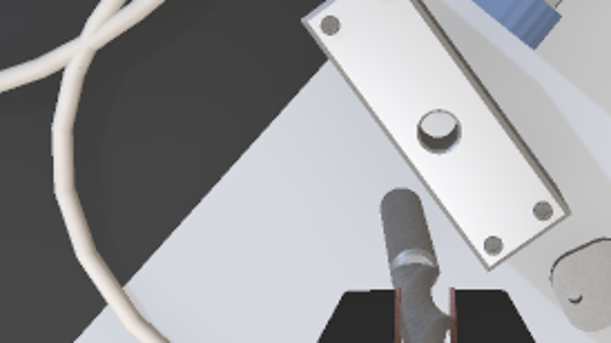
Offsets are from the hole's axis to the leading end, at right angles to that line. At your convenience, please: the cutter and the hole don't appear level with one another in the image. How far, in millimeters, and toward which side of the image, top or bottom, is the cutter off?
Toward the bottom, 6.2 mm
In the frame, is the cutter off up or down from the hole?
down
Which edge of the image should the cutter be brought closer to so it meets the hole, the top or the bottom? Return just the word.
top
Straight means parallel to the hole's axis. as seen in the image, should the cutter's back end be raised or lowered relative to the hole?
it should be raised.
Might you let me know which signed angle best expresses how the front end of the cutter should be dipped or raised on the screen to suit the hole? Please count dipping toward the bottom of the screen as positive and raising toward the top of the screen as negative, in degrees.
+4°
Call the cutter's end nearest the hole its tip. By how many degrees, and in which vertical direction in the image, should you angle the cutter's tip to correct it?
4° down
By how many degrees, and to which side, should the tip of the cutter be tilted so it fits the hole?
5° to the right
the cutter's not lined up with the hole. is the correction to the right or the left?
to the right
